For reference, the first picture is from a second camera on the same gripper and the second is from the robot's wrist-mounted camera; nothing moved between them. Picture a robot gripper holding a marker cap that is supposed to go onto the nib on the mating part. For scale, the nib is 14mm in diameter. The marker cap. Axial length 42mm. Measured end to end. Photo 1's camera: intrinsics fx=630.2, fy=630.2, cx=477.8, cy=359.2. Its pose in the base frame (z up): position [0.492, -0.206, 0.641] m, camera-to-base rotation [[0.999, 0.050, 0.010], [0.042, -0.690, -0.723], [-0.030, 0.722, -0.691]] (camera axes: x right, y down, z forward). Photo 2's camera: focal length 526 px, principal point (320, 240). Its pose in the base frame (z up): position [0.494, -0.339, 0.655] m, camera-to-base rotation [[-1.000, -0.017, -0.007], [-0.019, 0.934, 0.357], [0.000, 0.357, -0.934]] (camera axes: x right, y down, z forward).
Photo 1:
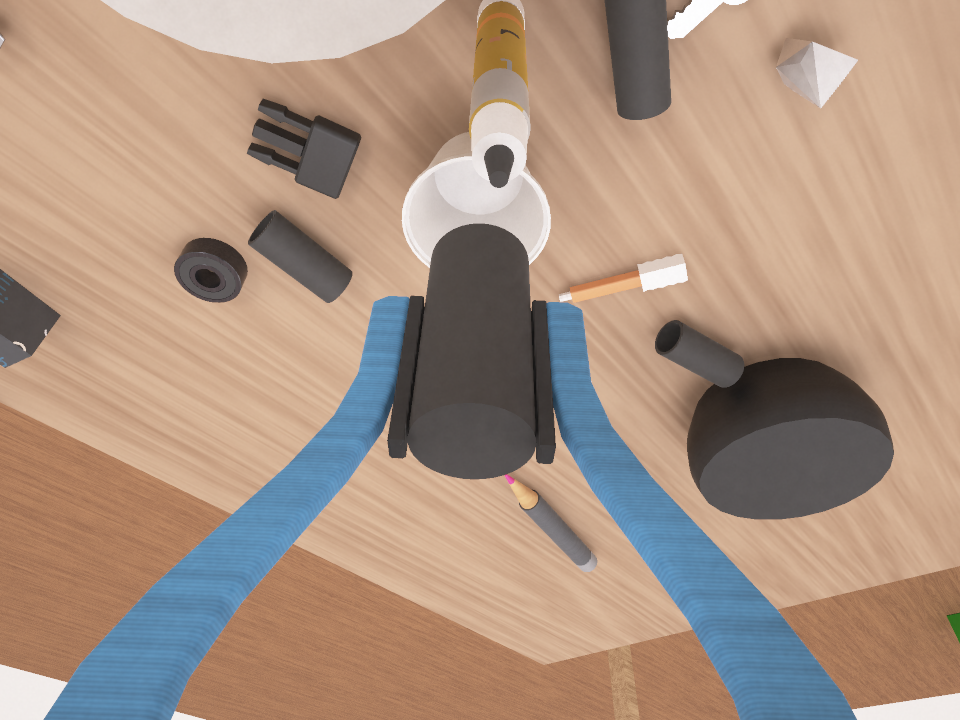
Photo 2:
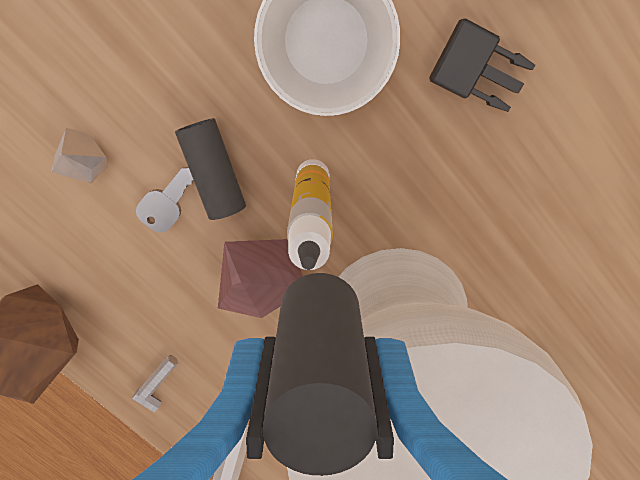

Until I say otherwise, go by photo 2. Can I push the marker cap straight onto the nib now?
Not yet. Shift the marker cap 3.3 mm left and 1.1 mm farther from the camera. Then guide it straight on.

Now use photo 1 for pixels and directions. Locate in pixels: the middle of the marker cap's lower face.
(479, 263)

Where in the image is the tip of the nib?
(498, 179)

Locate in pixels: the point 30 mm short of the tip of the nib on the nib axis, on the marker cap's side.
(497, 263)

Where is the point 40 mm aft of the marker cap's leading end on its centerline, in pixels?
(472, 433)

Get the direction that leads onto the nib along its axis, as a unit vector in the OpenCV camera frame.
[0.03, -0.72, 0.69]

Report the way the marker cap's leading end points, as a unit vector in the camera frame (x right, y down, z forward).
[0.03, -0.73, 0.69]

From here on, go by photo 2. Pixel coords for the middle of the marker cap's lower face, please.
(319, 308)

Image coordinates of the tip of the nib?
(308, 263)

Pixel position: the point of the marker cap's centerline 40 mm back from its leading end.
(319, 422)

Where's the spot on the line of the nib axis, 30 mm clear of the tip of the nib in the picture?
(305, 314)

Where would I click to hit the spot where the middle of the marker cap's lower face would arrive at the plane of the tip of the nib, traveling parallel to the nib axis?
(319, 260)

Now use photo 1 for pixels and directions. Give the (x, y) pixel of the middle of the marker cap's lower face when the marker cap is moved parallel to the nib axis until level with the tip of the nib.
(483, 183)

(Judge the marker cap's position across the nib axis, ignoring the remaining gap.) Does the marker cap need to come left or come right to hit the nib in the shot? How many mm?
Right, 3.4 mm

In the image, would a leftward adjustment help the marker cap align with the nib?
No
